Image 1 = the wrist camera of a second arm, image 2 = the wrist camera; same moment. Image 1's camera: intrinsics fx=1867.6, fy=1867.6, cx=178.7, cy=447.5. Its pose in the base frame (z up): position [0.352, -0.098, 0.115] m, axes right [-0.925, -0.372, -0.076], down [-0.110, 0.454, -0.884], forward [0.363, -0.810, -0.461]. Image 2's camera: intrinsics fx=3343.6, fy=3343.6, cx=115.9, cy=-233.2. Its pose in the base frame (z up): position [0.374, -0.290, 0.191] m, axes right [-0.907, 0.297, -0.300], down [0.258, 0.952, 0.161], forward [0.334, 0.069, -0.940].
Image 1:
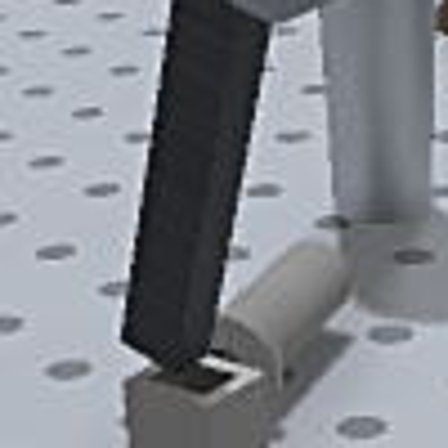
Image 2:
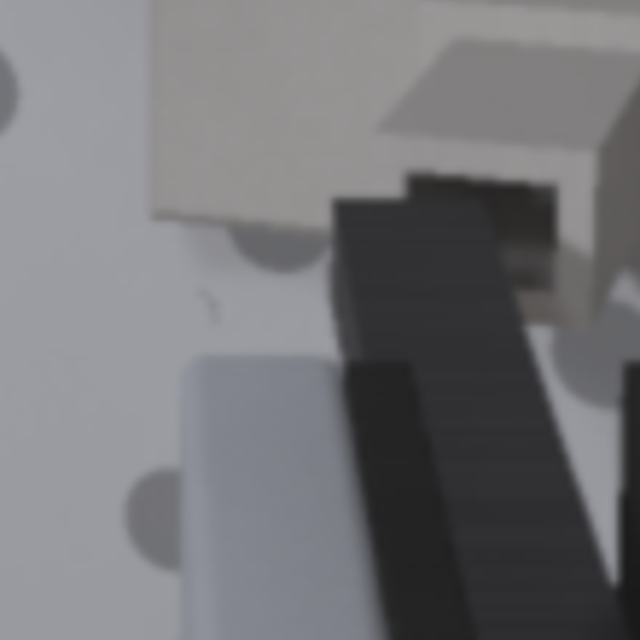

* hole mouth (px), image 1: (193, 376)
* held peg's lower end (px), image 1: (163, 352)
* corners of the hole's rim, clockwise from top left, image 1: (146, 378), (182, 358), (240, 375), (205, 396)
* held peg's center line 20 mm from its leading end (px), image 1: (193, 181)
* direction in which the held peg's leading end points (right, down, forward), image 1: [-0.14, 0.76, 0.63]
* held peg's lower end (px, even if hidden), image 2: (404, 246)
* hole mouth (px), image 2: (480, 231)
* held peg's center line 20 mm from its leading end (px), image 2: (444, 401)
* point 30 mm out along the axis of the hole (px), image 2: (334, 447)
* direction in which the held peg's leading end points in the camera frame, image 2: [0.00, -0.19, 0.98]
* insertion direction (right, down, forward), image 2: [0.30, -0.16, 0.94]
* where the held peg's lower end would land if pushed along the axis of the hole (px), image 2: (414, 233)
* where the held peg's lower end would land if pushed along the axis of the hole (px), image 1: (165, 371)

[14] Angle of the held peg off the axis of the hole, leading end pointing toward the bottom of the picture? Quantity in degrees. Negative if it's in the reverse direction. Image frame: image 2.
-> -1

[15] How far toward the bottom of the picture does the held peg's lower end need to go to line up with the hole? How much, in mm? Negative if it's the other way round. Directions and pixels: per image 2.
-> -0.4

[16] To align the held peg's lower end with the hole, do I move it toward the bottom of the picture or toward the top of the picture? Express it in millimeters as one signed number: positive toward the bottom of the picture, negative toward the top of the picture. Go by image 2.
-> -0.4

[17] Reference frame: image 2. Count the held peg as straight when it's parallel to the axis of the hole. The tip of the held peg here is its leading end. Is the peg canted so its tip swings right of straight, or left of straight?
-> Left

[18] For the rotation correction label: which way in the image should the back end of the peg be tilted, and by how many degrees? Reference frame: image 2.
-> Left, 17°

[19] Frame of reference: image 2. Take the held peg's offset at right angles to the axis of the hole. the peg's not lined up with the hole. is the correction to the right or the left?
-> to the right

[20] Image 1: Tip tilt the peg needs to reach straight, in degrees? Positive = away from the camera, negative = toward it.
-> -13°

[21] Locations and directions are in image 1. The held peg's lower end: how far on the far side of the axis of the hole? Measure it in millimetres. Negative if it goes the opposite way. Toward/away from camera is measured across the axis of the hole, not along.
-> 1.9
